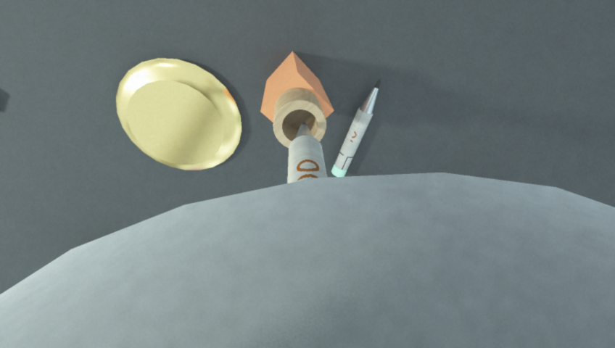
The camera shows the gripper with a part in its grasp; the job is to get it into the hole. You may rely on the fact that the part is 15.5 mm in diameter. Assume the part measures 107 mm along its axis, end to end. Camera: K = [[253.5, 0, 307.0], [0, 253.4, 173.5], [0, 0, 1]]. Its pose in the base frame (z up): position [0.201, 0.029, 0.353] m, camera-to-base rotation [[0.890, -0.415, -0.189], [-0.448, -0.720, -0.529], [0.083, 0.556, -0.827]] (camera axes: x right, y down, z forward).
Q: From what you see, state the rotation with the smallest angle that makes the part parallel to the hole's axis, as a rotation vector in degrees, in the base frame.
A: [0, 3, 0]
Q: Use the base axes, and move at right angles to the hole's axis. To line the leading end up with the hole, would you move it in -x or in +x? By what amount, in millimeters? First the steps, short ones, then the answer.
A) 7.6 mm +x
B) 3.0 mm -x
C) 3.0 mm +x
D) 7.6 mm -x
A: Move right ≈ -2.3 mm, along [0.95, -0.32, 0.00]
Move away from the camera ≈ 2.4 mm, along [-0.32, -0.95, 0.00]
x: -2.3 × 0.95 + 2.4 × -0.32 = -3.0 mm
Answer: B
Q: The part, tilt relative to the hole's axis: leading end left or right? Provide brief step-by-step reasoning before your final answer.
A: Leading end at (303, 122)
30 mm back along its center line: (305, 149)
If it were straight, that would be at (307, 147)
The difference has a component of 2.9 px left
At about 2.14 px/mm, that's 2.9 / 2.14 = 1.4 mm
Its back end leans asin(1.4 / 30) = 3° that way, so its leading end points right
Answer: right
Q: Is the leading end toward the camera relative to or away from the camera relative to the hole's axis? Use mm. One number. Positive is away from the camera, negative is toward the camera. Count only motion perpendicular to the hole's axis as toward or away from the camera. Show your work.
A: Leading end at (303, 122), hole at (300, 126)
Gap along the axis ≈ 0.2 mm
Pushed straight in, it lands at (303, 122)
Its miss has a component of 4.0 px toward the camera
Scale that way ≈ 1.65 px/mm
Offset = 4.0 / 1.65 = 2.4 mm
Answer: -2.4
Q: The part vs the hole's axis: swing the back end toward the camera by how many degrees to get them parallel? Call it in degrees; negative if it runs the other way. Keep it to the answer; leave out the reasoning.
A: 1
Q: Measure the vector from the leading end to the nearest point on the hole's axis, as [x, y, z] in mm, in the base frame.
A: [-3.0, -1.5, 0.0]
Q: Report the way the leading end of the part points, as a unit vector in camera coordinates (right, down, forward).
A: [-0.04, -0.58, 0.81]
